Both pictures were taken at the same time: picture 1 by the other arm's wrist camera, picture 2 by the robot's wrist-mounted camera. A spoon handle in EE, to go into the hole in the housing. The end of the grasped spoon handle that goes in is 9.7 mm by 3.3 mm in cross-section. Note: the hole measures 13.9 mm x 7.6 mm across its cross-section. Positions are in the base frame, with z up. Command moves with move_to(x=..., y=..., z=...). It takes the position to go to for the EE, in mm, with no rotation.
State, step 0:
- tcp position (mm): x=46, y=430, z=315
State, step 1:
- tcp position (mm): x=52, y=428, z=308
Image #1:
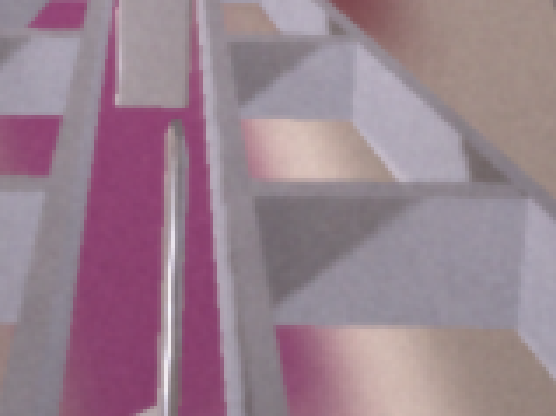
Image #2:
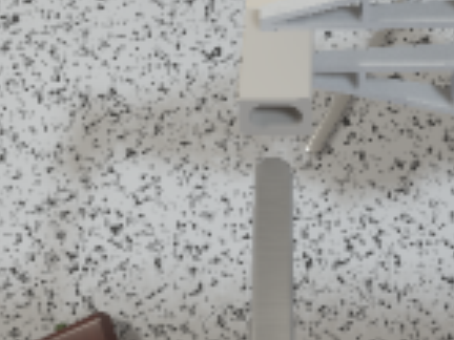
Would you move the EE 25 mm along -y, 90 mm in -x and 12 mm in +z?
move_to(x=-38, y=403, z=320)
